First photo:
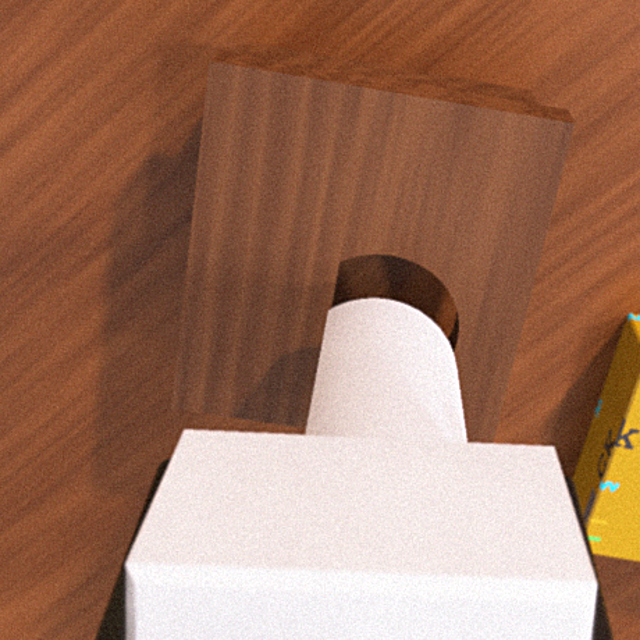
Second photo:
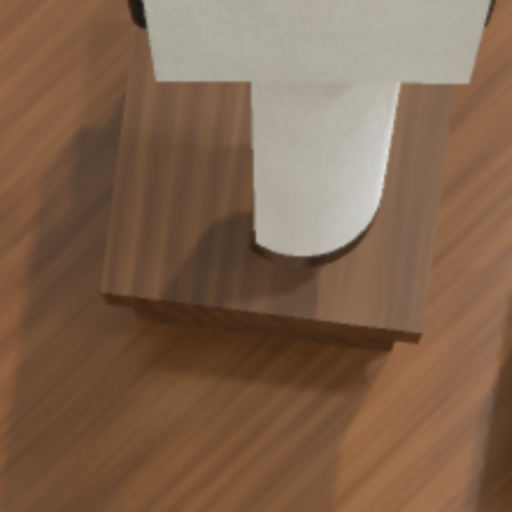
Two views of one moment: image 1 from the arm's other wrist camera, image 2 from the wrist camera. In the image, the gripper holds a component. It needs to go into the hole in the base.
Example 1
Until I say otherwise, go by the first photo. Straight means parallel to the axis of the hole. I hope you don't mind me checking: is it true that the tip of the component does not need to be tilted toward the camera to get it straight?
No

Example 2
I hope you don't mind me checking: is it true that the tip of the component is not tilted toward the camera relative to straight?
Yes

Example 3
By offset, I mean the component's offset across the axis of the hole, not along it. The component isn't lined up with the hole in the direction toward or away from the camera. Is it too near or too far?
Too far

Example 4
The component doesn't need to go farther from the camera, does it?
No, it doesn't.

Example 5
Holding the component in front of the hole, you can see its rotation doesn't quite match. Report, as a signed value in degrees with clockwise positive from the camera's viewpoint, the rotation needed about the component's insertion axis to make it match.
+7 degrees

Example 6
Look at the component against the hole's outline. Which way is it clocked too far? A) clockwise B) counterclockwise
B

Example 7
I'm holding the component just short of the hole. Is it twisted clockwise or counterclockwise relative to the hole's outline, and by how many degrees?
Counterclockwise, 7 degrees.
